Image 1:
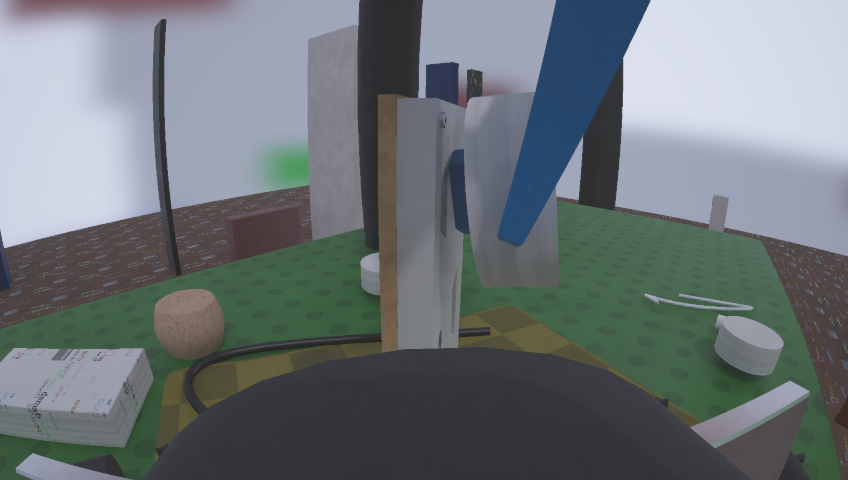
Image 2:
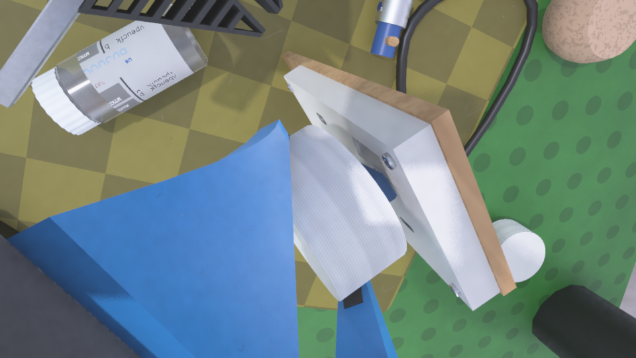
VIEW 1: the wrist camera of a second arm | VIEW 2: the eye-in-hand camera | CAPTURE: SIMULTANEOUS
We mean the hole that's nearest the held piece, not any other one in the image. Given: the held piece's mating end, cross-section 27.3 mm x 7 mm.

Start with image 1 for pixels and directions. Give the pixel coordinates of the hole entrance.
(444, 190)
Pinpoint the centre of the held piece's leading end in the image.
(454, 195)
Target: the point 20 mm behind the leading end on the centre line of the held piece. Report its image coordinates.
(519, 191)
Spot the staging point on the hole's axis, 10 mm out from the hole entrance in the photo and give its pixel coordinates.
(478, 192)
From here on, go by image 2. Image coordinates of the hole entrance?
(371, 158)
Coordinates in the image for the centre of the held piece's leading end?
(370, 174)
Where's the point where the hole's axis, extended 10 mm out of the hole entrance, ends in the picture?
(344, 176)
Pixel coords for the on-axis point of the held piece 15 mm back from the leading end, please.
(332, 200)
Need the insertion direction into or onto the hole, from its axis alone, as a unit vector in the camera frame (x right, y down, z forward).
[0.83, -0.56, 0.03]
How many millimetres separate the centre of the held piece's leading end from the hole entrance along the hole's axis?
2.1 mm
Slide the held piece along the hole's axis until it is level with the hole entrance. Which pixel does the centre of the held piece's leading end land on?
(376, 170)
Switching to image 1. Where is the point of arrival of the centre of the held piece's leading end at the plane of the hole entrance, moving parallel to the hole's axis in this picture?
(447, 194)
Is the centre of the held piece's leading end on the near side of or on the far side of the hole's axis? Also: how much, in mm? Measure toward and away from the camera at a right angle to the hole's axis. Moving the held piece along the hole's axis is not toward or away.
6.3 mm to the far side
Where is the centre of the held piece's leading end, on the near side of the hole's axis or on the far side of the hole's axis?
far side
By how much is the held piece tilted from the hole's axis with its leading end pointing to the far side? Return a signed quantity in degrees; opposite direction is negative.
6.2
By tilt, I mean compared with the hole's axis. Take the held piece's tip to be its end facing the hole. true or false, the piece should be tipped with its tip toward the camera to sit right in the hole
true
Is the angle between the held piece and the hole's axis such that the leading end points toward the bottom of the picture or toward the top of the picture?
down
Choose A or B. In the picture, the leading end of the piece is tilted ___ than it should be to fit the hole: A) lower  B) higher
A
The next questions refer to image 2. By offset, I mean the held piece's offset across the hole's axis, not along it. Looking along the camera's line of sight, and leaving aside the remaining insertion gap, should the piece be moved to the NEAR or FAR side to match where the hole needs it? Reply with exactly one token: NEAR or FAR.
NEAR
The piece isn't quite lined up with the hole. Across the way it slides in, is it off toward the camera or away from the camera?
away
